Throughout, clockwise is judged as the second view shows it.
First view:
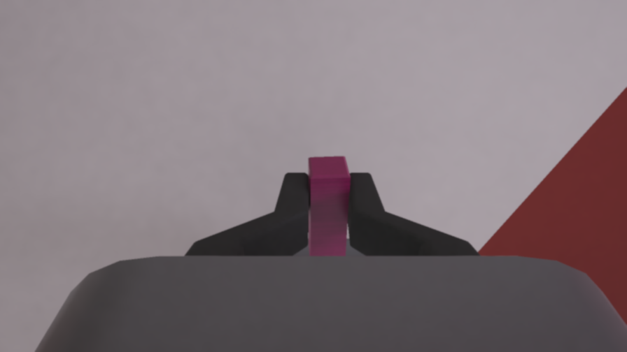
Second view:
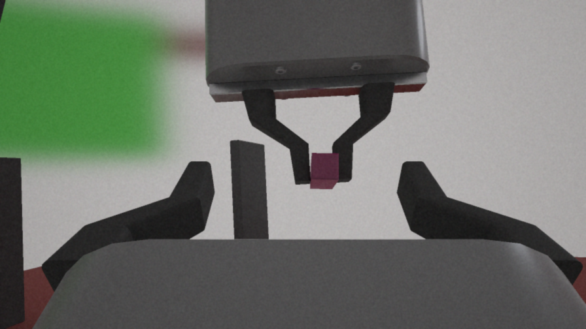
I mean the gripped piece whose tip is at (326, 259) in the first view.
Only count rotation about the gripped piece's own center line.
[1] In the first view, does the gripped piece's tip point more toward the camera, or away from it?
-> Away
